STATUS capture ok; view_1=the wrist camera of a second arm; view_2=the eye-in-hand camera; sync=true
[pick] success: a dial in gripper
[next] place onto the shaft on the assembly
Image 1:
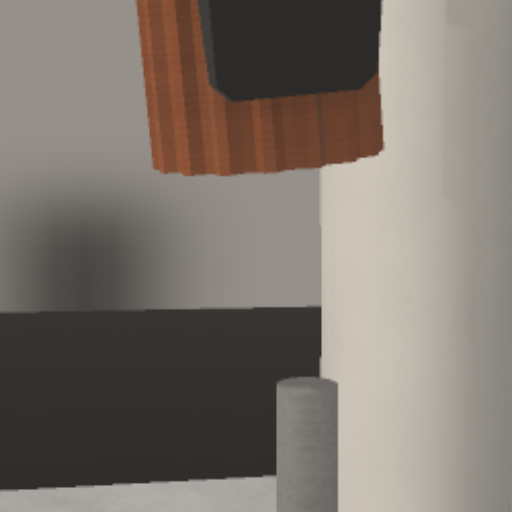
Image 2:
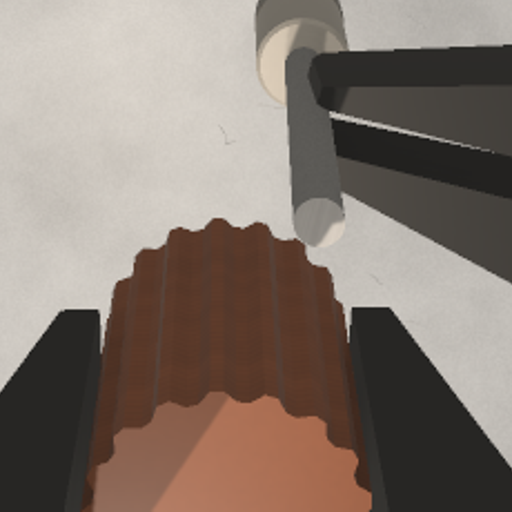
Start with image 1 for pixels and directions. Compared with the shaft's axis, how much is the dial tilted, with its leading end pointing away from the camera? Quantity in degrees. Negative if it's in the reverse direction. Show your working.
If it were straight, the dial would be seen about 86° from end-on
It's seen about 83° from end-on
Its rear end leans 86 - 83 = 3° closer to the camera, so its leading end points farther from the camera
=> 3
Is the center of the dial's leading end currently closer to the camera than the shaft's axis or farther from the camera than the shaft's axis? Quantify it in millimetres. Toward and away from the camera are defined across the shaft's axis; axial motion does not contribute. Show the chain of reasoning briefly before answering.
Image 1: leading end at (268, 157), shaft at (307, 384)
Image 2: leading end at (225, 326), shaft at (319, 222)
Let g be the gap along the axis, d the offset away from image 1's camera, and s the offset to the right in image 1
s ≈ -3.3 mm
In image 1 it looks 20.3 mm out along the axis: 0.97 g + 0.25 d = 20.3
In image 2 it looks -9.0 mm across the axis (right is positive): -0.94 d + 0.34 s = -9.0
Solving: g = 18.8 mm, d = 8.4 mm
=> farther, 8.4 mm
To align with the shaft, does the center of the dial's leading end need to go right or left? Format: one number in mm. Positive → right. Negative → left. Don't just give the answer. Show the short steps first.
Leading end at (268, 157), shaft at (307, 384)
Gap along the axis ≈ 18.8 mm
Pushed straight on, it lands at (269, 361)
Its miss has a component of 37.5 px left
Scale that way ≈ 11.23 px/mm
Offset = 37.5 / 11.23 = 3.3 mm
=> 3.3
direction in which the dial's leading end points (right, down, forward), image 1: [0.08, 0.98, 0.19]
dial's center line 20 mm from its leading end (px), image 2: (226, 483)
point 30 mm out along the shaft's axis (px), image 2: (335, 382)
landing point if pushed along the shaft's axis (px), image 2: (230, 233)
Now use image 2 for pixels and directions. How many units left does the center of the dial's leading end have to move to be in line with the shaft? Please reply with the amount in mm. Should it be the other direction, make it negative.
-9.0
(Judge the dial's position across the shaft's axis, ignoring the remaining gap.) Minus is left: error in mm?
-9.0 mm
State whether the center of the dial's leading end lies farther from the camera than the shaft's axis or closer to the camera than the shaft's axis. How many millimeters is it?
farther, 1.0 mm
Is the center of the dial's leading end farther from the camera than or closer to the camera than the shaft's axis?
farther
